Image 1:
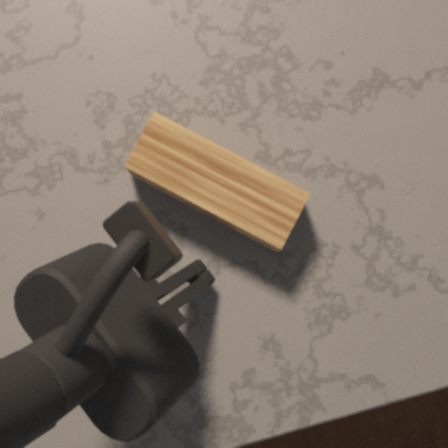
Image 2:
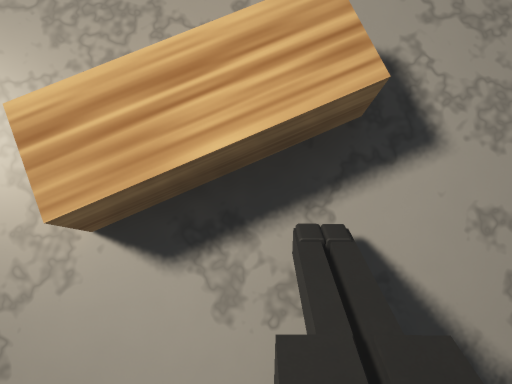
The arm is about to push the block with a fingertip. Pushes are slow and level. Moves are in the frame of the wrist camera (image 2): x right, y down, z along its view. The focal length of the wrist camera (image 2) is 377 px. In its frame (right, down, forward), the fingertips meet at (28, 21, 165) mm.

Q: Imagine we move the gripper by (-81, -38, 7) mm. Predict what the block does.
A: It slides, and turns clockwise by about 25° (seen from above).

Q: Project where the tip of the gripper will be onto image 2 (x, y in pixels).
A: (139, 153)

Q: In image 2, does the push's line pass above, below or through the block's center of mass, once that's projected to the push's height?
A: Below it

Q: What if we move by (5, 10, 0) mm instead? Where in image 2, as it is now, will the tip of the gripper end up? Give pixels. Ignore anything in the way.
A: (330, 261)

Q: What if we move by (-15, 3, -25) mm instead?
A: (290, 254)

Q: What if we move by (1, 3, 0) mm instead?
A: (320, 247)

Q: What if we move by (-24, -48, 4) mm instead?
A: (264, 130)

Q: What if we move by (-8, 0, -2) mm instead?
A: (302, 239)
